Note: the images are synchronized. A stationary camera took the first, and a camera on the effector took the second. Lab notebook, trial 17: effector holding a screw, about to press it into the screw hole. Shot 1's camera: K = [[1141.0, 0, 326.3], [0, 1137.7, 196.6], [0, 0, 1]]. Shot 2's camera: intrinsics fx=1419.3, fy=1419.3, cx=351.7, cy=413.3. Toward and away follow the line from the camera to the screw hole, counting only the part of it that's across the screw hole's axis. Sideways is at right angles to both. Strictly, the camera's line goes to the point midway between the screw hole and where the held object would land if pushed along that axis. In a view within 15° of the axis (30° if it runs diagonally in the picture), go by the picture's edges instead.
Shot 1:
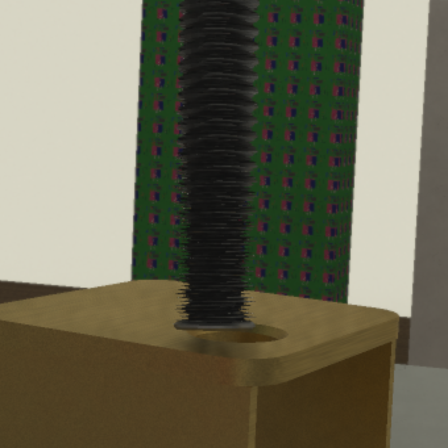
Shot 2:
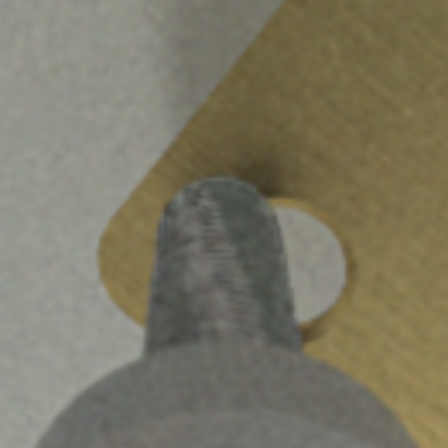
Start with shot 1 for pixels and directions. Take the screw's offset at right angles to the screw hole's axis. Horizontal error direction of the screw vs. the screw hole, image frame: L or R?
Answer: L

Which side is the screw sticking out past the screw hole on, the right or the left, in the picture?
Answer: left

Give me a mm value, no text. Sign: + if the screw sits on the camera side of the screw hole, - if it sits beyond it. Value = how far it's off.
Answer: 10

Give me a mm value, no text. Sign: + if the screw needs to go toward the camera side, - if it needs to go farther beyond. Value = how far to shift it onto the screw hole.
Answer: -10

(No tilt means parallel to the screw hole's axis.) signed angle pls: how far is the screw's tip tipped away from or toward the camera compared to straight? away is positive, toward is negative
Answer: -9°

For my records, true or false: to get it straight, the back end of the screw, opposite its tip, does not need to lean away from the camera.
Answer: True

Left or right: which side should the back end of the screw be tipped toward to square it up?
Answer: Right

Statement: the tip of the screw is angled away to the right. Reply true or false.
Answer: true

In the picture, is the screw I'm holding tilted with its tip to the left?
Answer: No
